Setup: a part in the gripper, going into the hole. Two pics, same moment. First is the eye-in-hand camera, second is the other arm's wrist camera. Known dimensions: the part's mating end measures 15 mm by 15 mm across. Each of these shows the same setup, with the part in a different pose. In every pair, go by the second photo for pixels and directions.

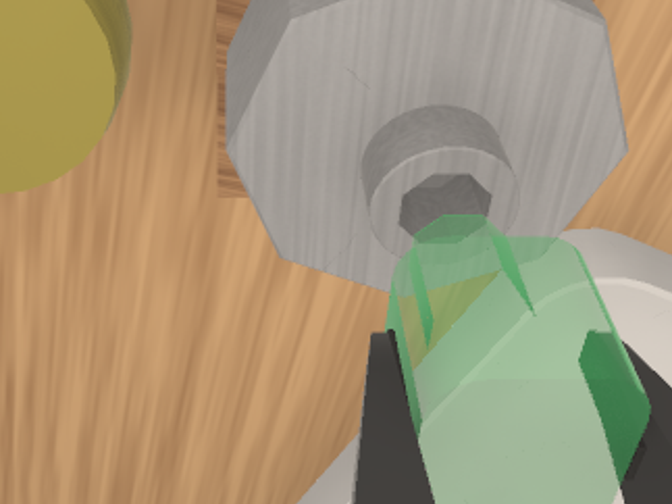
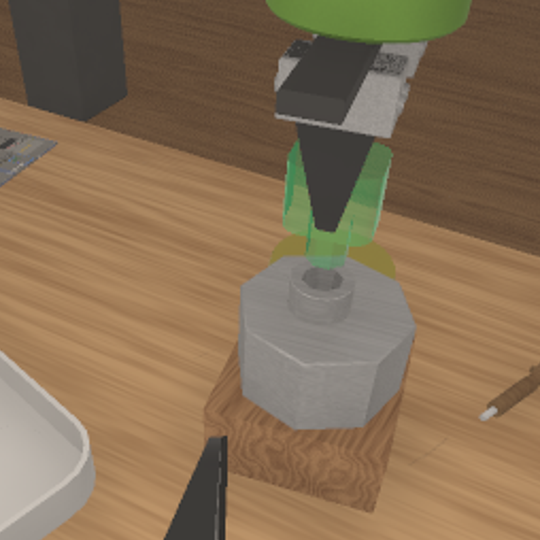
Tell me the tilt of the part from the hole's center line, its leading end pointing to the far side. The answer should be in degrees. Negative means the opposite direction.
0.0
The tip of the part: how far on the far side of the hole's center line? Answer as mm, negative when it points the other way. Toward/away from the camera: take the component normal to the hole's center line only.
0.0

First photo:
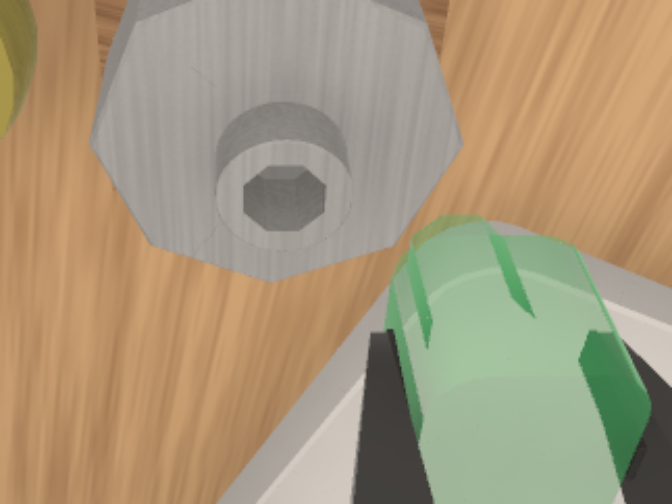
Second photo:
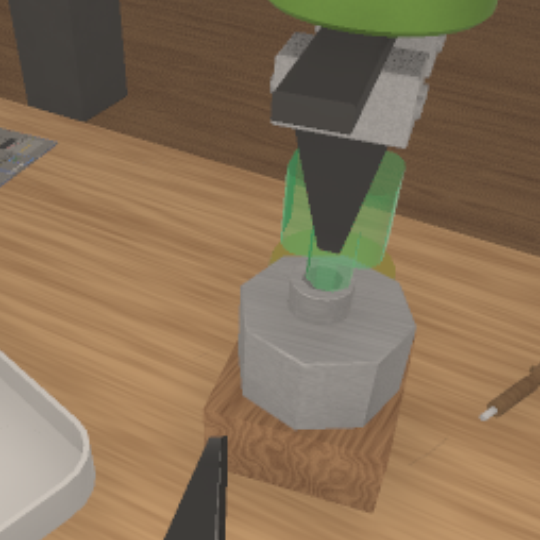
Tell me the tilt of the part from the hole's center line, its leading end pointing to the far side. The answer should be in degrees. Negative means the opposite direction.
0.7
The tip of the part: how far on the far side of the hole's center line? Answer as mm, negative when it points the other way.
-27.2

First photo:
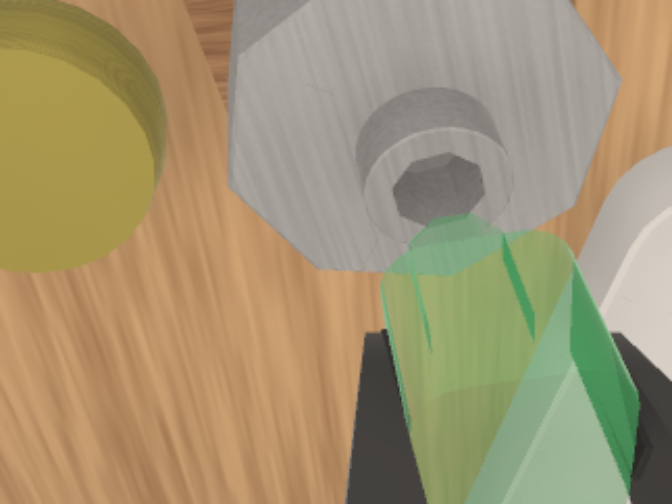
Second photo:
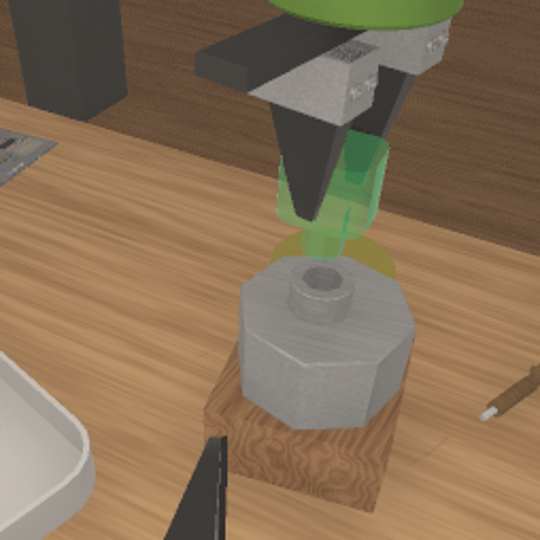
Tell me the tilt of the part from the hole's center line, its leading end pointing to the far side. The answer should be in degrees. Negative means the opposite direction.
0.5
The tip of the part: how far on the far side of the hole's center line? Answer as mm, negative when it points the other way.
0.4

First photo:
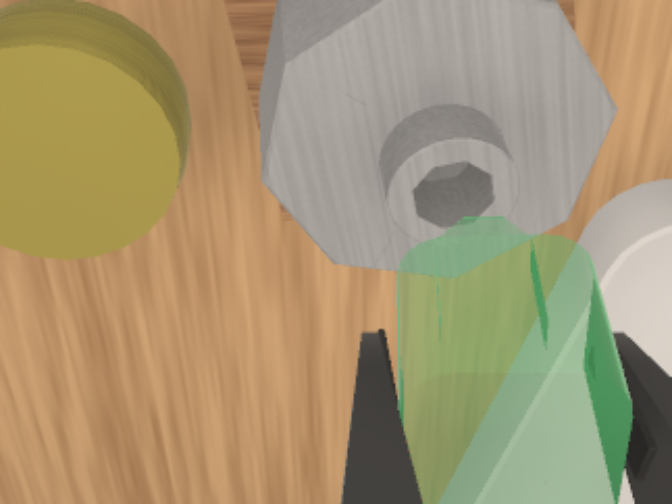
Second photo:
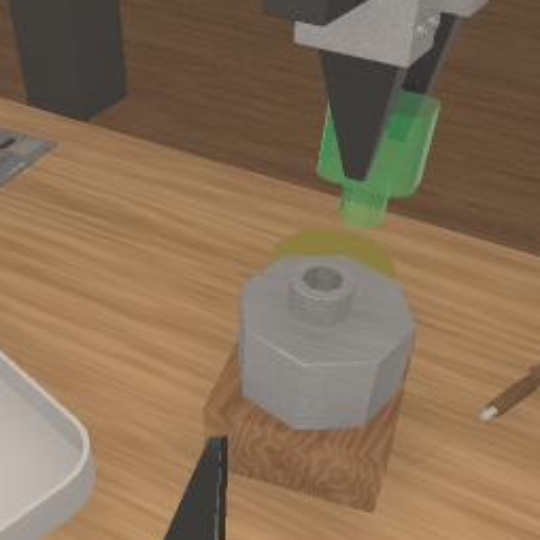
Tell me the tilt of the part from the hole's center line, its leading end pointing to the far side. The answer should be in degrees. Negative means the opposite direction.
-7.1
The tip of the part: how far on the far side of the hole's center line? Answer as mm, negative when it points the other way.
-1.5

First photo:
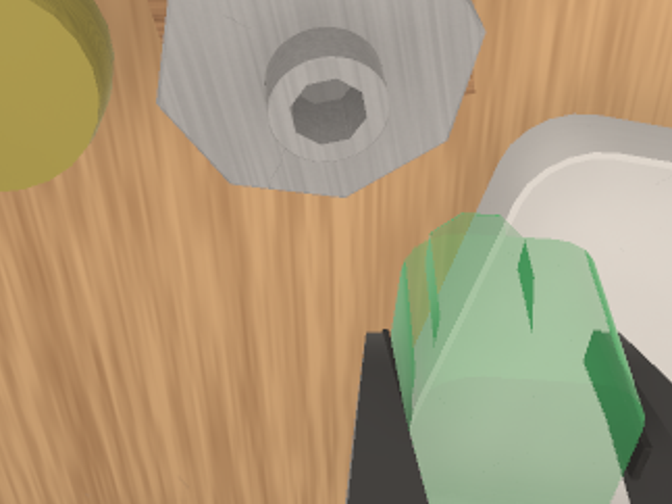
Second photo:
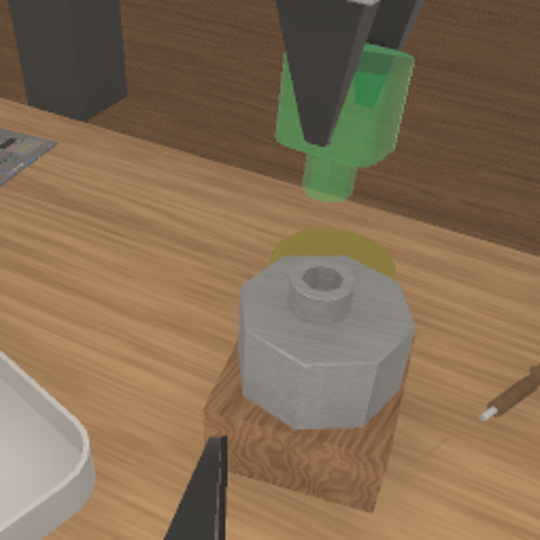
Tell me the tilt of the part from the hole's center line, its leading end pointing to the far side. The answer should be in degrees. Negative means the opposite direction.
-4.9
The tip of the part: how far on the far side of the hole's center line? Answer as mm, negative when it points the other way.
-19.7
